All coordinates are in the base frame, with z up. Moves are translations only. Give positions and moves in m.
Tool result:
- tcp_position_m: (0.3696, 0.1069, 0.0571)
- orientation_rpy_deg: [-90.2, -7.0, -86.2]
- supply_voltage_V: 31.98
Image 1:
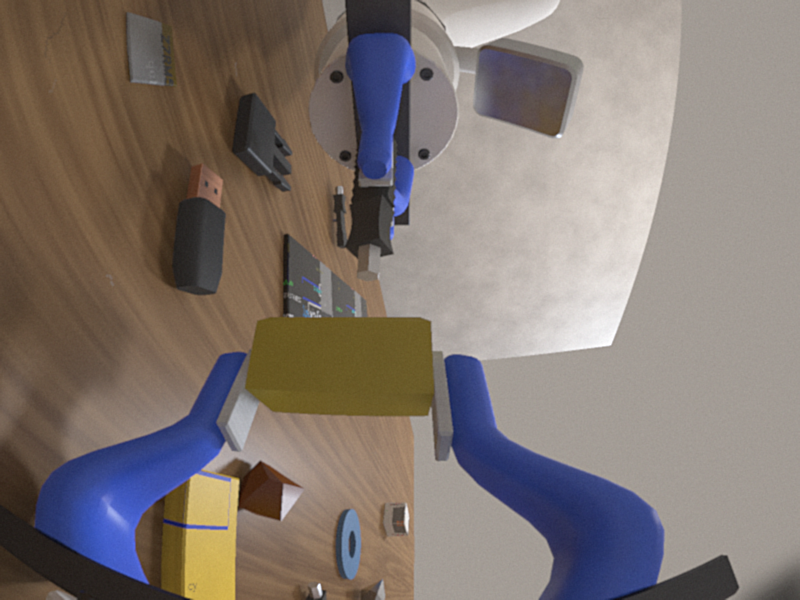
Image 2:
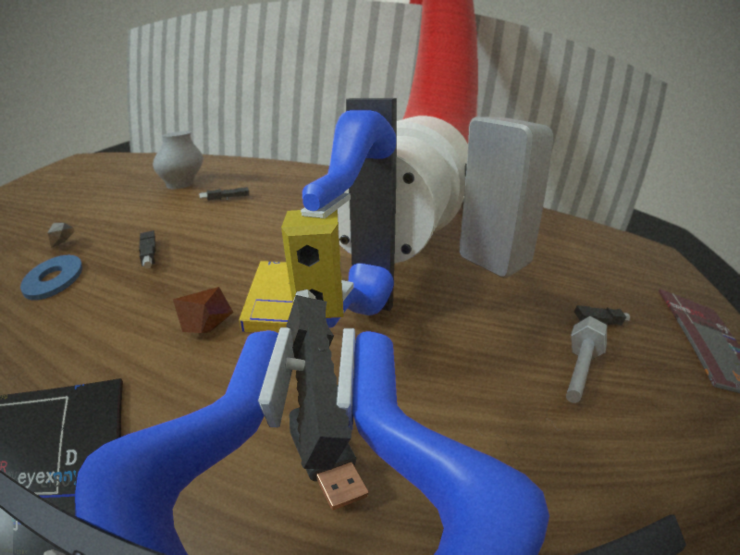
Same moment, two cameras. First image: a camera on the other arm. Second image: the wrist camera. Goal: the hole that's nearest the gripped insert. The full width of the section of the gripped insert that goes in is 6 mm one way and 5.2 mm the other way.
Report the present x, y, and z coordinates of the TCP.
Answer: (0.3696, 0.1069, 0.0571)
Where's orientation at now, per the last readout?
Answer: [-90.2, -7.0, -86.2]
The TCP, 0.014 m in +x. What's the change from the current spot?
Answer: (0.0140, 0.0000, 0.0000)
